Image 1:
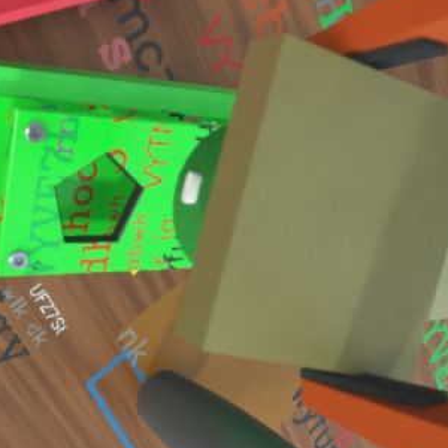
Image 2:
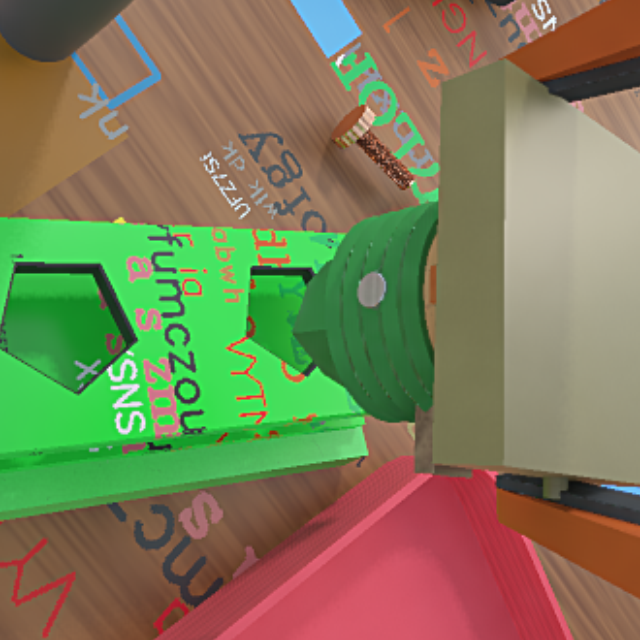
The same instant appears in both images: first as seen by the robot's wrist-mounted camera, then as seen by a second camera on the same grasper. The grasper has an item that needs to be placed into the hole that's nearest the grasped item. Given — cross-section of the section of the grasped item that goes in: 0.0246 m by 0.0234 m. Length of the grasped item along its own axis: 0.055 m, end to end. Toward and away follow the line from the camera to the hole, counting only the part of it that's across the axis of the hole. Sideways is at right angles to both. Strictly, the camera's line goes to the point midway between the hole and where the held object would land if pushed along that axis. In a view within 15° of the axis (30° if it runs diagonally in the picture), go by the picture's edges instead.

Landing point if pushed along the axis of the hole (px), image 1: (150, 164)

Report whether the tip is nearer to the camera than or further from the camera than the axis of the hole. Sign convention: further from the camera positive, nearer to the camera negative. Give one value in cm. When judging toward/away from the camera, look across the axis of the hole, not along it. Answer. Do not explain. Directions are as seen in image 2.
-1.84

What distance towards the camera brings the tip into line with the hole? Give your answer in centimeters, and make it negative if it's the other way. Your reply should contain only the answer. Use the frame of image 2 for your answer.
-1.84

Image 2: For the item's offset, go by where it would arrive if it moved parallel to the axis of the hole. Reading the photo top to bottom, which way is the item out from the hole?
Toward the bottom

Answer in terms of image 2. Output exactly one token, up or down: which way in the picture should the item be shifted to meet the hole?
up
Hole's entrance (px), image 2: (293, 314)
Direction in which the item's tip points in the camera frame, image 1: [-0.37, -0.13, 0.92]

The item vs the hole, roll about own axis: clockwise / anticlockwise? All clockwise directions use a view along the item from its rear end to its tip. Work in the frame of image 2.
Clockwise

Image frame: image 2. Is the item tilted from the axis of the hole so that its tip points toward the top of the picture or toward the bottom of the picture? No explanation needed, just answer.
Up

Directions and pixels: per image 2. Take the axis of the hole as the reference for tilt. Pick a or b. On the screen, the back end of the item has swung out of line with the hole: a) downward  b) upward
a
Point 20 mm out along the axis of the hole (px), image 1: (131, 228)
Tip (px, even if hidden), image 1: (204, 195)
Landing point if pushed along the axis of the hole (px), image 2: (251, 368)
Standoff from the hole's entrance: 2.85 cm
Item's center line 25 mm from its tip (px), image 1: (259, 206)
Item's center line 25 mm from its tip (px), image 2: (428, 312)
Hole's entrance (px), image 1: (98, 203)
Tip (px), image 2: (325, 326)

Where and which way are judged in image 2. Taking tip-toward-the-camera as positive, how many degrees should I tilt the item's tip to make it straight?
-2 degrees

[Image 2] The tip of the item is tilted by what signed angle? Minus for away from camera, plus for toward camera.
+2°

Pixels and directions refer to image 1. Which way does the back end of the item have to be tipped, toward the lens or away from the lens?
Away from the lens
